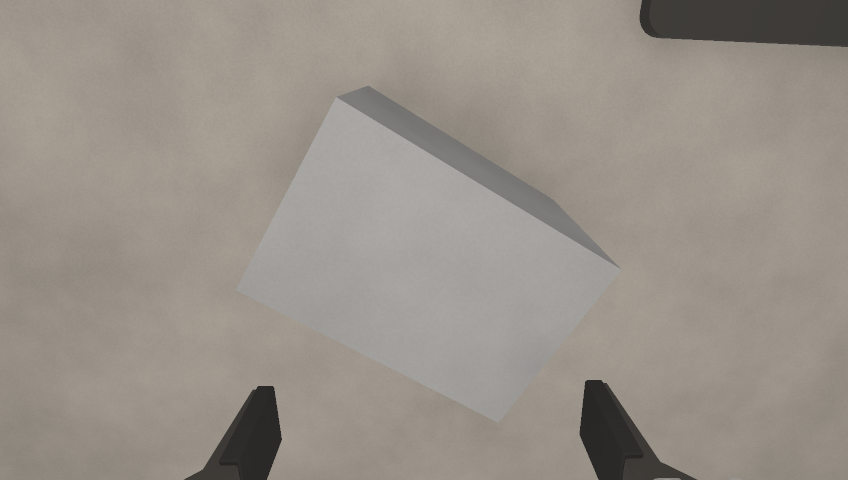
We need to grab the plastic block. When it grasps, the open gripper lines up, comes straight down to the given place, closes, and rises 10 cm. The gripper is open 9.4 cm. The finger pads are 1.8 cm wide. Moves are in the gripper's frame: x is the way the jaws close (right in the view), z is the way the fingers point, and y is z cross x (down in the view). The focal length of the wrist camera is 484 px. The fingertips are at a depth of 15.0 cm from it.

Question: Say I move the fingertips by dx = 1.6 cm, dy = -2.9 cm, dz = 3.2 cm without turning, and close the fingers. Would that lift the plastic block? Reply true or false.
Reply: false
